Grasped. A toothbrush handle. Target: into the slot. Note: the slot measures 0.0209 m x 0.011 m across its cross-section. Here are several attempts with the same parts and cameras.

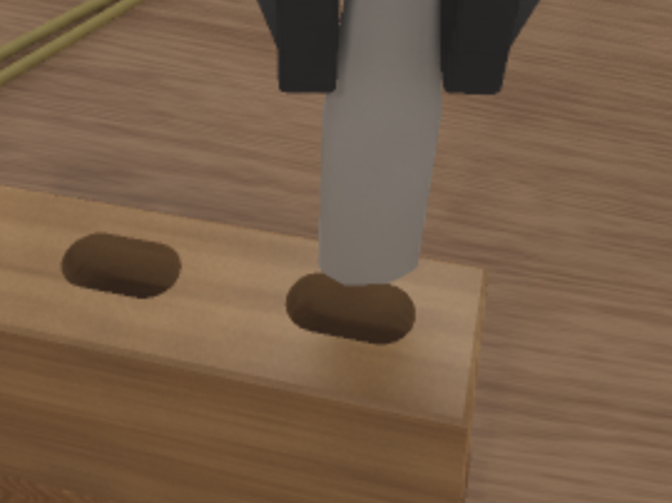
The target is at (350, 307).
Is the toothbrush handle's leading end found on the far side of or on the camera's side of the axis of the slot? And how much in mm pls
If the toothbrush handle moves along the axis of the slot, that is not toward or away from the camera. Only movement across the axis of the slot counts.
0 mm
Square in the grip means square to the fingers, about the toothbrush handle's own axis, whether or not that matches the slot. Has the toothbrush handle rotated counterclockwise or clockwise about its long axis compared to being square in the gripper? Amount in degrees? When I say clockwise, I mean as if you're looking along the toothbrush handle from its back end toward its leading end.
3° counterclockwise
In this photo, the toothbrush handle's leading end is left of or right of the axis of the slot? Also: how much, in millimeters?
3 mm right
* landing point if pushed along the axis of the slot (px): (367, 303)
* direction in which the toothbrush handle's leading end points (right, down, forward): [-0.02, 0.73, 0.68]

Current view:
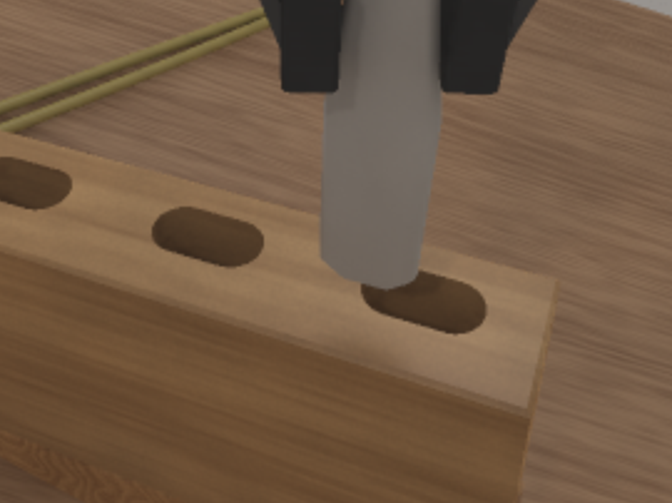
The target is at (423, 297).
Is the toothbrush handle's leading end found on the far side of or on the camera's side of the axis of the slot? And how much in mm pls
6 mm to the camera's side
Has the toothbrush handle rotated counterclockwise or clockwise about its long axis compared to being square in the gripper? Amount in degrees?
18° clockwise
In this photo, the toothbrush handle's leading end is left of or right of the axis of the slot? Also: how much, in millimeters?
9 mm left
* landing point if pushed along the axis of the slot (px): (365, 320)
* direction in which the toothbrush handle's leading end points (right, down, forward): [-0.02, 0.73, 0.68]

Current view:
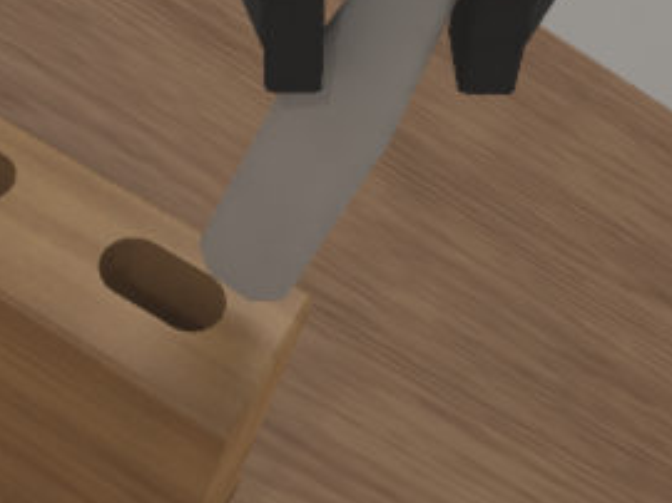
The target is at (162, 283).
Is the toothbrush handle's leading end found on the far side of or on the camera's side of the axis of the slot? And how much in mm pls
0 mm
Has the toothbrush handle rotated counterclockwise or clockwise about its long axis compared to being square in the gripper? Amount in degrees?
25° clockwise
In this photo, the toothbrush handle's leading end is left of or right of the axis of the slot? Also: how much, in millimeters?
10 mm right
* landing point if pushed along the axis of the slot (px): (228, 303)
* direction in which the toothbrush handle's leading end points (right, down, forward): [-0.40, 0.72, 0.57]

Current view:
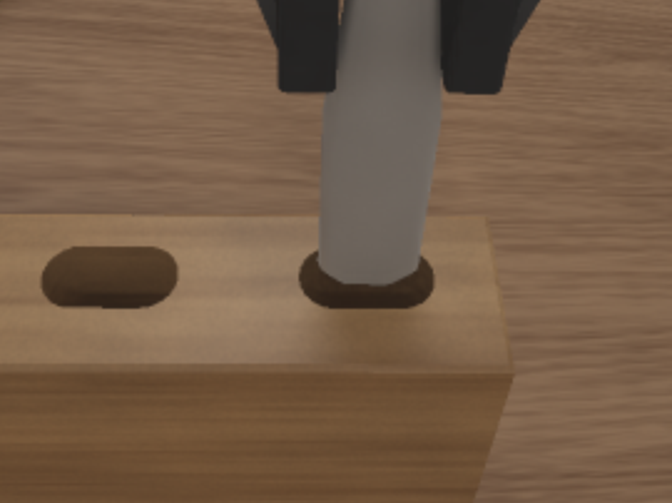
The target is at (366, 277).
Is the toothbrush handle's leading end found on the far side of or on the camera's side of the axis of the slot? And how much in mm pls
0 mm
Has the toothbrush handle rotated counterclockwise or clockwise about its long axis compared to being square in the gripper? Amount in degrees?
0°
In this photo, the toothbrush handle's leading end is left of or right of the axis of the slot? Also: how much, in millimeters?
0 mm
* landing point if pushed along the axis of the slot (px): (366, 277)
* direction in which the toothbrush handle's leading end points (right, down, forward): [-0.02, 0.73, 0.68]

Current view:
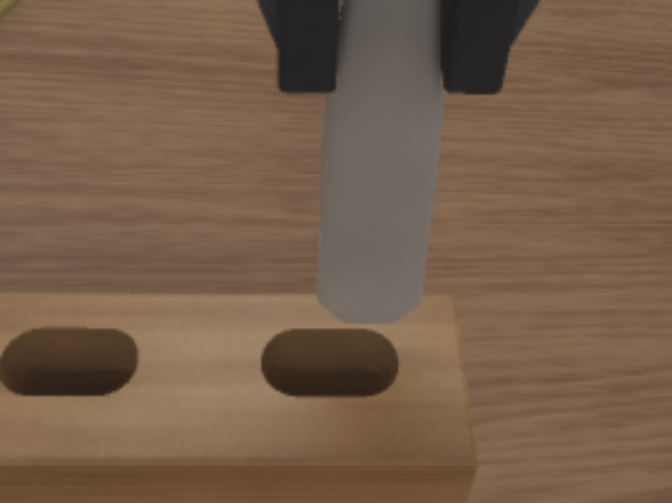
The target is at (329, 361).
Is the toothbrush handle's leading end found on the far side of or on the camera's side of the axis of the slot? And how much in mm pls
4 mm to the far side
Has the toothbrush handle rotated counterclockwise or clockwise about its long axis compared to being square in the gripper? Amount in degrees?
0°
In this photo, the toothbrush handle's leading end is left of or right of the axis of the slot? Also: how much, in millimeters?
5 mm right
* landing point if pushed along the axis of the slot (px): (365, 343)
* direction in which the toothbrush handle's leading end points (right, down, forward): [-0.02, 0.83, 0.56]

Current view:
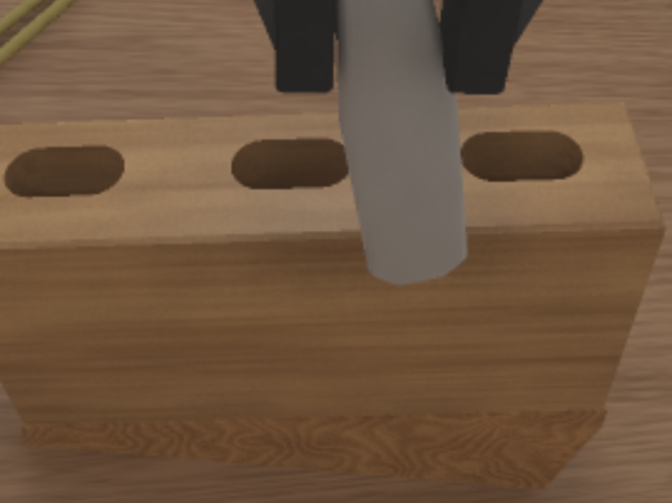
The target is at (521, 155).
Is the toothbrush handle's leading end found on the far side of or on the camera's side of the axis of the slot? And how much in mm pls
27 mm to the camera's side
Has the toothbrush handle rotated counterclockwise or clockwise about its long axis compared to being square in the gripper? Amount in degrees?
7° counterclockwise
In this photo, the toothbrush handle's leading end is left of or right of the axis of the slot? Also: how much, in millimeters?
14 mm left
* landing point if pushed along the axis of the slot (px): (419, 274)
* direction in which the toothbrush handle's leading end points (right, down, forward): [0.15, 0.72, 0.68]

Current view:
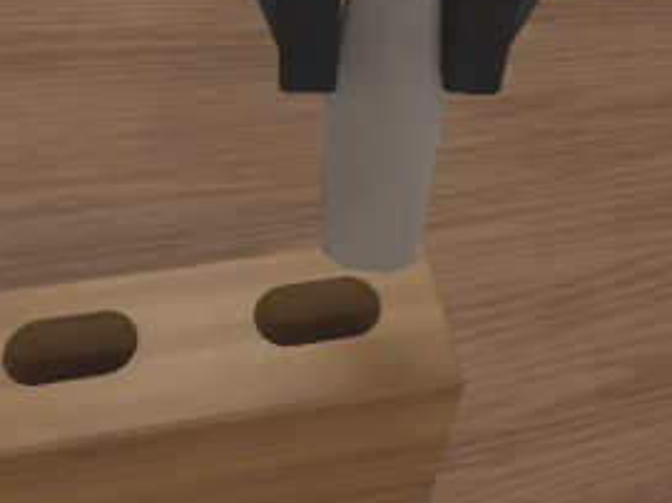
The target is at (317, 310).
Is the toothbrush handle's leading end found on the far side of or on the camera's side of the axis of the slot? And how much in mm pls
3 mm to the far side
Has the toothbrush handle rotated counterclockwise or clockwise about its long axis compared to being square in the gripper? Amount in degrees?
8° clockwise
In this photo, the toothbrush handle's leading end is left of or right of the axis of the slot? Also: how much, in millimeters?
7 mm right
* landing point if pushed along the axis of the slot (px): (362, 300)
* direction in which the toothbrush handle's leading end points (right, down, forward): [-0.01, 0.70, 0.72]

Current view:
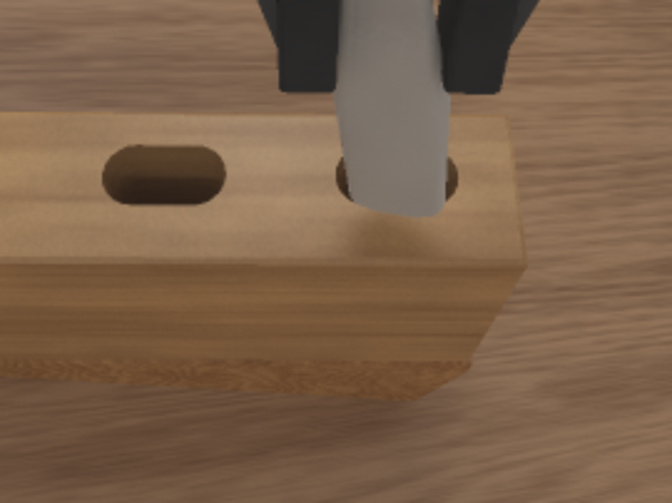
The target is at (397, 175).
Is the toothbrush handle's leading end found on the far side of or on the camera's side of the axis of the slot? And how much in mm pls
7 mm to the camera's side
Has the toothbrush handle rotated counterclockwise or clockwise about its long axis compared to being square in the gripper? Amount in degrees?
12° clockwise
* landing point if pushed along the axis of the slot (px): (394, 215)
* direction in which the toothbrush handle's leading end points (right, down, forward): [0.09, 0.52, 0.85]
